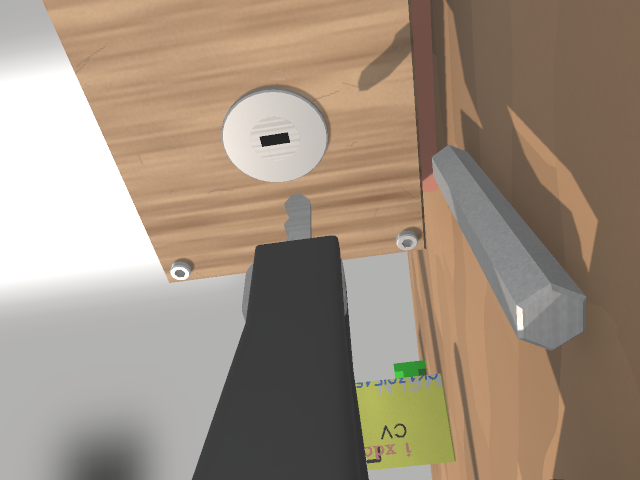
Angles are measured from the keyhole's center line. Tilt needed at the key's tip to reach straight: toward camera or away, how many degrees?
Toward, 3°

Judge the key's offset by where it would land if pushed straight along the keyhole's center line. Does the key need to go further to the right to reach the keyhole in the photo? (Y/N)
N

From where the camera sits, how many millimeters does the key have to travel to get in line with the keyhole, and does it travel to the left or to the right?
5.9 mm, to the left

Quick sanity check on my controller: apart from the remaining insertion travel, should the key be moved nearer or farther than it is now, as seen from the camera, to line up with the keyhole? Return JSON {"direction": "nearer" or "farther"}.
{"direction": "nearer"}
